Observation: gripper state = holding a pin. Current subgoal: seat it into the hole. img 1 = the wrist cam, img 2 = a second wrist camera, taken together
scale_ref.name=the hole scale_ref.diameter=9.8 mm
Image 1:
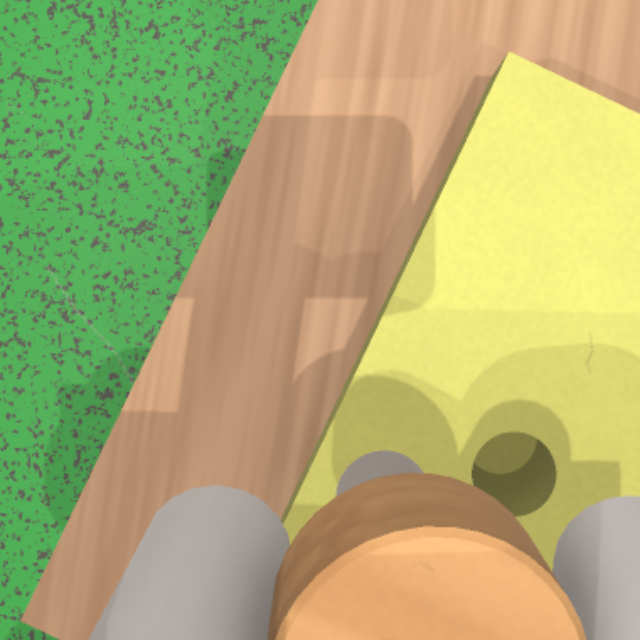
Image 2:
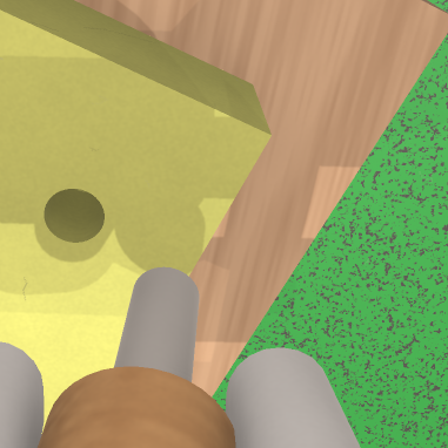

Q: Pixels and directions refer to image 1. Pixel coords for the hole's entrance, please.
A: (514, 474)
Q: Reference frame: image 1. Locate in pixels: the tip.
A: (382, 494)
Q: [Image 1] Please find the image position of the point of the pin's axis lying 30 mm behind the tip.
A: (412, 616)
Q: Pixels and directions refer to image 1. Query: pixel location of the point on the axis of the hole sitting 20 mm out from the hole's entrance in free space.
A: (534, 527)
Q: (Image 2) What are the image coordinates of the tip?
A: (166, 292)
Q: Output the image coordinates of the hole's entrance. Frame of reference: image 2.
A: (74, 216)
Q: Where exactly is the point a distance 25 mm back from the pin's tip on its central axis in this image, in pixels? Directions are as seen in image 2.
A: (145, 417)
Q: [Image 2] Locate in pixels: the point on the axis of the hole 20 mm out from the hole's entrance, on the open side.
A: (58, 284)
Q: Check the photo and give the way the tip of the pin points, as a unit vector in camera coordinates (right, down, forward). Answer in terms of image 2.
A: [0.13, -0.35, 0.93]
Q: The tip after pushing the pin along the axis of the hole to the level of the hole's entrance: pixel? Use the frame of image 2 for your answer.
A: (166, 231)
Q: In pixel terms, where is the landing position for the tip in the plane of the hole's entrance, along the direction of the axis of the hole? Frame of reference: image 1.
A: (386, 452)
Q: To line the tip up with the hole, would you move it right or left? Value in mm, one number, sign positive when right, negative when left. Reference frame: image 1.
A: 14.8
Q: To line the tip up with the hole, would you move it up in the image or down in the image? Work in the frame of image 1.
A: Down
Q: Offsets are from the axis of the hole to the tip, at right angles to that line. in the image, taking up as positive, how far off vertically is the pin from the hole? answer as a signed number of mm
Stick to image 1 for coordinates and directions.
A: +2.6 mm
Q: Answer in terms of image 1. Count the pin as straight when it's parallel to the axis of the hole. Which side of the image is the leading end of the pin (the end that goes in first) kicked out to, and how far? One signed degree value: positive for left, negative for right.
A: 6°
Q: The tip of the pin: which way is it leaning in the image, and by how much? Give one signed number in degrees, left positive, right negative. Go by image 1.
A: 6°
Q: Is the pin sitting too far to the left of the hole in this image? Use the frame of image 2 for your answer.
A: No
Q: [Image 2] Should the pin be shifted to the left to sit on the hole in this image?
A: Yes
